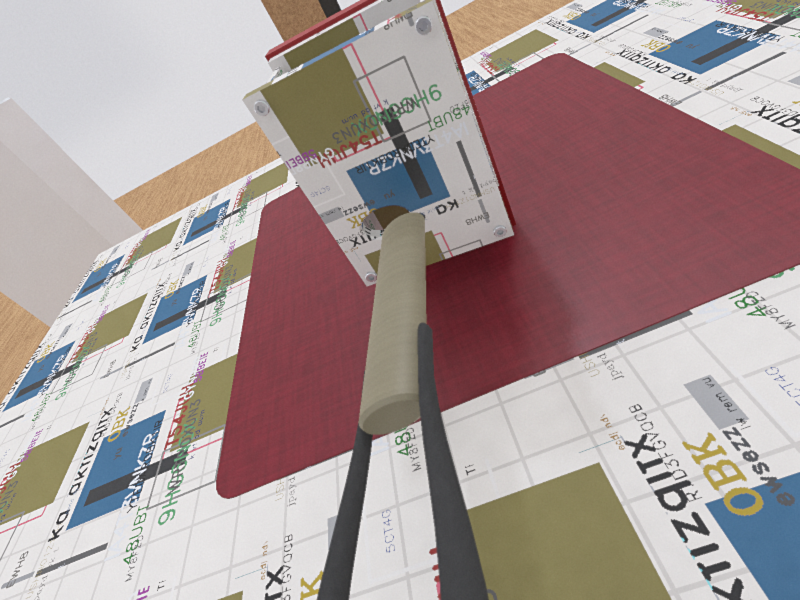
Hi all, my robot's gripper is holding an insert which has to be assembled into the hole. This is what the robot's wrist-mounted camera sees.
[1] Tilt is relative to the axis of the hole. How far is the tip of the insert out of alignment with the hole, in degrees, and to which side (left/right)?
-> 2.0 degrees, right

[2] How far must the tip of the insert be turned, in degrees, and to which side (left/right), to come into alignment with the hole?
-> 2.0 degrees, left

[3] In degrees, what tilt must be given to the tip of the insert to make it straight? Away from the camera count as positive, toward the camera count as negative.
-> -4.6°

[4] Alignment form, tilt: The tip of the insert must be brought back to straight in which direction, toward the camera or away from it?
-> The tip must be brought back 4.6° toward the camera.

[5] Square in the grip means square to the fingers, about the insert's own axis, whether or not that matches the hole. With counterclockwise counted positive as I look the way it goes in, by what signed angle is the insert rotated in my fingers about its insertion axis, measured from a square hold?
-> -8.4°

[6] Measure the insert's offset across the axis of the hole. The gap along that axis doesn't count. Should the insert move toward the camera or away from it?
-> away

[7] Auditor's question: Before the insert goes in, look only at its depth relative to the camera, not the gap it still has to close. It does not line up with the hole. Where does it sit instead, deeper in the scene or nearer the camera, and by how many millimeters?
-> Nearer the camera, 11 mm

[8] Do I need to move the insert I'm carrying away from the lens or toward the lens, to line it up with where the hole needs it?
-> I need to move it away from the lens.

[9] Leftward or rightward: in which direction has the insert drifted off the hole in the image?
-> Rightward

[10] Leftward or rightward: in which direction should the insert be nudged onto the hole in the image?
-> Leftward

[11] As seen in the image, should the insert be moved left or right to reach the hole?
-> Left

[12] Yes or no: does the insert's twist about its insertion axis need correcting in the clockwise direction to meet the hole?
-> Yes
